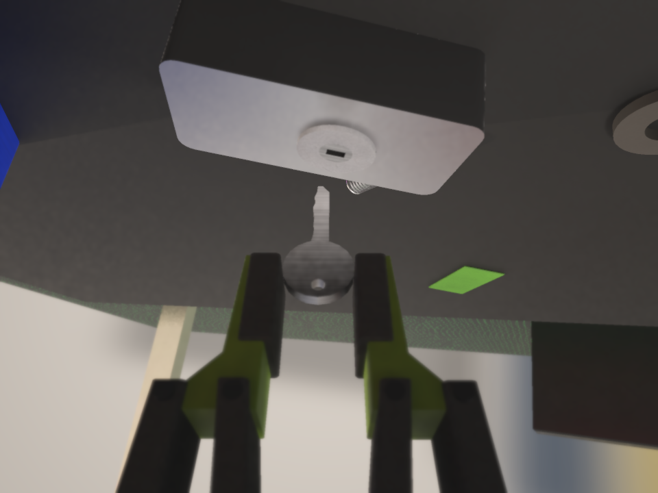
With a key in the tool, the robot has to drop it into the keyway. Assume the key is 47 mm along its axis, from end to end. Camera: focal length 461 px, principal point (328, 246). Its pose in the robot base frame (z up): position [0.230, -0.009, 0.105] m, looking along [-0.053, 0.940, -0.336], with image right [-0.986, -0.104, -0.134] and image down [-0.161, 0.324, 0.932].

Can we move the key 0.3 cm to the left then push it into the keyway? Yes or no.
No. That move goes the wrong way. Tilt the key's rear end 5° to the left and 22° away from the viewer, pivoting on its leading end. Turn it 11° clockwise, as seen from its rear end. Move the key 0.3 cm to the right. Then guide it straight in.
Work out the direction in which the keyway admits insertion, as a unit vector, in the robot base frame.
[0.00, 0.00, -1.00]
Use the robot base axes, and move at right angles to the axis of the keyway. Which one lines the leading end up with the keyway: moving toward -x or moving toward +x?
-x
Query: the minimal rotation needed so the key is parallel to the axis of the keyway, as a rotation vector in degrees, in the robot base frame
[-22, 5, 0]
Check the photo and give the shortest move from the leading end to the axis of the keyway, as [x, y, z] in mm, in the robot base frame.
[-3.3, -0.4, 0.0]
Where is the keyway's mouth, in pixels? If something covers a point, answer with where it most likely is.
(335, 153)
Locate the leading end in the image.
(320, 189)
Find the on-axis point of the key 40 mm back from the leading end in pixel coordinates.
(318, 281)
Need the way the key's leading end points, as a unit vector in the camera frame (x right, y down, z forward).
[0.00, -0.75, 0.66]
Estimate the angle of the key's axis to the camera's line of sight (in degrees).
42°
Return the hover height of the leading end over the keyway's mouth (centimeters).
1.5 cm
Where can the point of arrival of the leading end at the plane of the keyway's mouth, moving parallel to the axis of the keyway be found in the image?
(326, 152)
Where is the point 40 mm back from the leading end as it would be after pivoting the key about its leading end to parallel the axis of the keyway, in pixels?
(303, 300)
